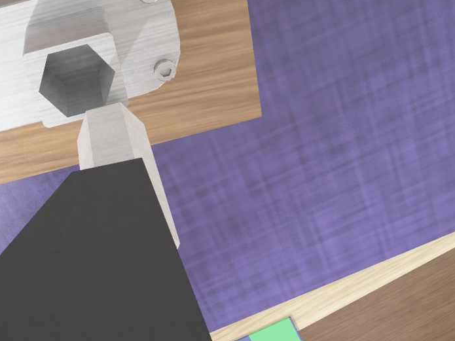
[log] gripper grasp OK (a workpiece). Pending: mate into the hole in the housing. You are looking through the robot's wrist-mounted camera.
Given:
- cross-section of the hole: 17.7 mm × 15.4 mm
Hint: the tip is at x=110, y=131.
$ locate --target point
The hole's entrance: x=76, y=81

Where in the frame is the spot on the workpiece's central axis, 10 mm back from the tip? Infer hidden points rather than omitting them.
x=114, y=153
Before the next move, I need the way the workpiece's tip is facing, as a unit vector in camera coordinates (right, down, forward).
[-0.11, -0.56, 0.82]
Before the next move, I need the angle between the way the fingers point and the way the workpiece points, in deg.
7
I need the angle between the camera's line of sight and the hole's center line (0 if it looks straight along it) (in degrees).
20
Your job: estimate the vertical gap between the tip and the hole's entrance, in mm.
2.8
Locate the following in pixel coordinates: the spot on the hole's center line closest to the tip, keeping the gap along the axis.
x=77, y=86
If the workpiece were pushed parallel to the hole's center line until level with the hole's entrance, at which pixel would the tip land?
x=109, y=126
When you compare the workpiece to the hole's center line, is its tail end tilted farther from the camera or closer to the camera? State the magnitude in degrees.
4 deg farther
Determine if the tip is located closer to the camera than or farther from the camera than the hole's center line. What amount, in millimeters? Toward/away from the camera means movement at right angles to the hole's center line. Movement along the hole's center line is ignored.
11.9 mm farther
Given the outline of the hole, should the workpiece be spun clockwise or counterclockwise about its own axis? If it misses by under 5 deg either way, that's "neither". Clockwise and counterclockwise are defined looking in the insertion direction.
neither
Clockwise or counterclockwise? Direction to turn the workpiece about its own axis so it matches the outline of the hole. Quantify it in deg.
0 deg
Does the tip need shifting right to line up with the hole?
No
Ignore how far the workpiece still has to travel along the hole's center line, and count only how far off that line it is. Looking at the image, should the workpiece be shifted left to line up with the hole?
Yes
